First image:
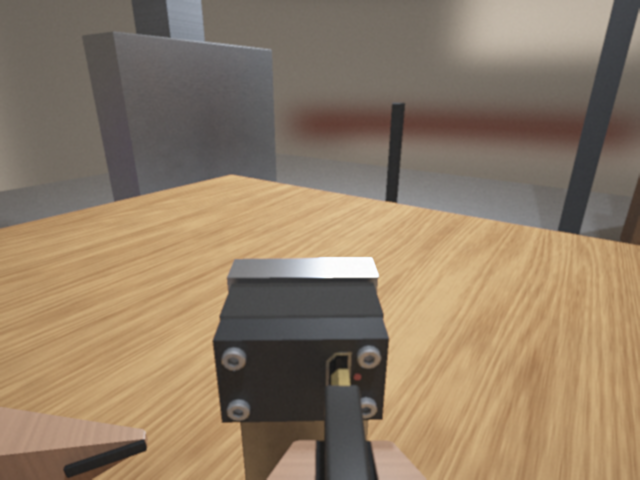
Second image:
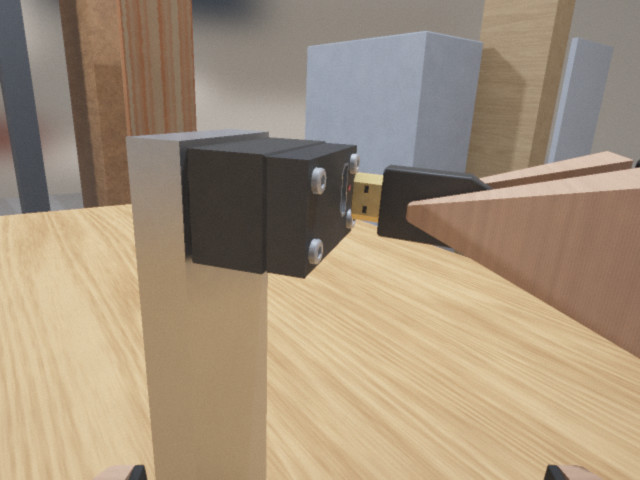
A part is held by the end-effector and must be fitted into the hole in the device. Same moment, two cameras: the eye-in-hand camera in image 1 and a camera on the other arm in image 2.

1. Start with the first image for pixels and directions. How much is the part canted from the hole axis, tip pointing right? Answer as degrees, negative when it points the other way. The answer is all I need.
1.7
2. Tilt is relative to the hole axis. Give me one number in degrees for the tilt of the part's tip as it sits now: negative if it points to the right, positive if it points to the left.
-1.7°
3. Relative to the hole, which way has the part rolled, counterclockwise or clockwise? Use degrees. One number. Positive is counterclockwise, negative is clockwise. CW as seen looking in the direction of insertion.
0.3
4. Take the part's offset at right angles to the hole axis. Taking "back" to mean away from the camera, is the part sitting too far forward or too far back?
too far back
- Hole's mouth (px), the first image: [338, 376]
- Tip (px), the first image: [339, 388]
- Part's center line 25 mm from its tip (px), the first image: [344, 475]
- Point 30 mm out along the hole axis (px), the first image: [348, 476]
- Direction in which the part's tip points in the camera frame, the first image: [0.00, -0.39, 0.92]
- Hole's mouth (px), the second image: [344, 190]
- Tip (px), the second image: [353, 196]
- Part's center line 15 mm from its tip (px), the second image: [402, 203]
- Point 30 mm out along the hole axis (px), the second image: [445, 200]
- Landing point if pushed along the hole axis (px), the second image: [343, 195]
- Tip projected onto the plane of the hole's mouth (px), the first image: [338, 380]
